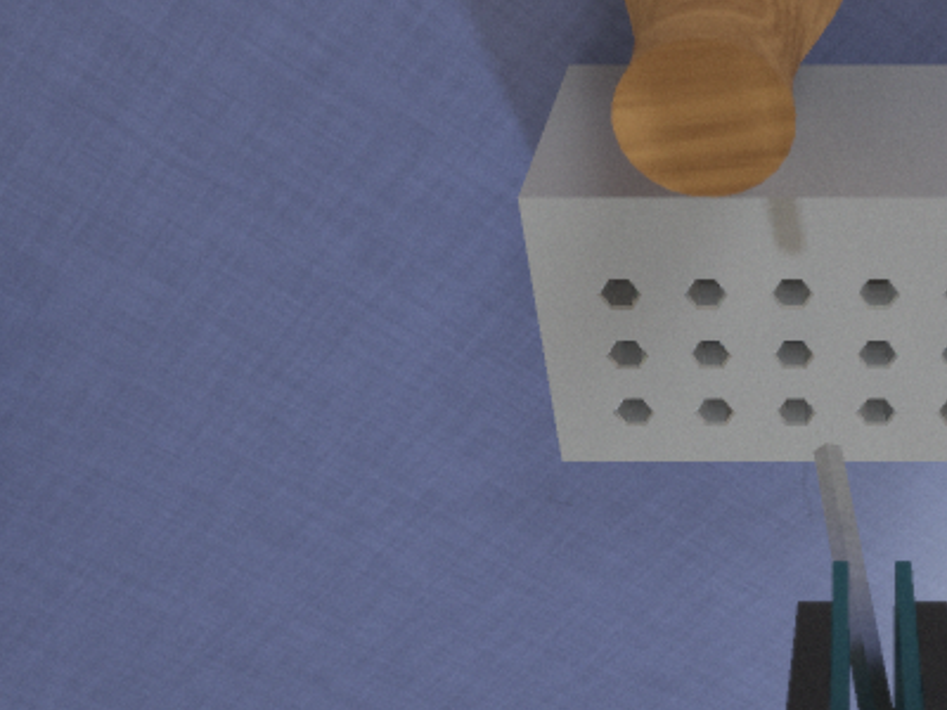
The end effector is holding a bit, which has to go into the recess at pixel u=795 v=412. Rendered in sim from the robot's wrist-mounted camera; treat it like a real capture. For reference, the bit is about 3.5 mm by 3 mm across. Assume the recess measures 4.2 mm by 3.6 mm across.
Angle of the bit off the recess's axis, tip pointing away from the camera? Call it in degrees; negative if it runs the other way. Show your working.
If it were straight, the bit would be seen about 45° from end-on
It's seen about 47° from end-on
Its tail end leans 47 - 45 = 2° away from the camera, so its tip points towards the camera
Answer: -2

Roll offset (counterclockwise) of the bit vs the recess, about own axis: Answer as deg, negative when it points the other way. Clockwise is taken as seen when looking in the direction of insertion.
-23

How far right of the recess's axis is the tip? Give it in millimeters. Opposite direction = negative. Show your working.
Tip at (828, 452), recess at (795, 412)
Gap along the axis ≈ 10.9 mm
Pushed straight in, it lands at (829, 382)
Its miss has a component of 32.8 px right
Scale that way ≈ 8.81 px/mm
Offset = 32.8 / 8.81 = 3.7 mm
Answer: 3.7

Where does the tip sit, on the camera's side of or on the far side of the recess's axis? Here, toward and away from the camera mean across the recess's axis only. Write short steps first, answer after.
Tip at (828, 452), recess at (795, 412)
Gap along the axis ≈ 10.9 mm
Pushed straight in, it lands at (829, 382)
Its miss has a component of 31.1 px towards the camera
Scale that way ≈ 6.56 px/mm
Offset = 31.1 / 6.56 = 4.7 mm
Answer: Camera's side

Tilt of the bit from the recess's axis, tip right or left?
Left

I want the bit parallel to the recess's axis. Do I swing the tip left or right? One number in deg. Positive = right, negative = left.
9

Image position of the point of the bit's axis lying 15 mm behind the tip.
(849, 567)

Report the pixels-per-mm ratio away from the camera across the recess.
6.4
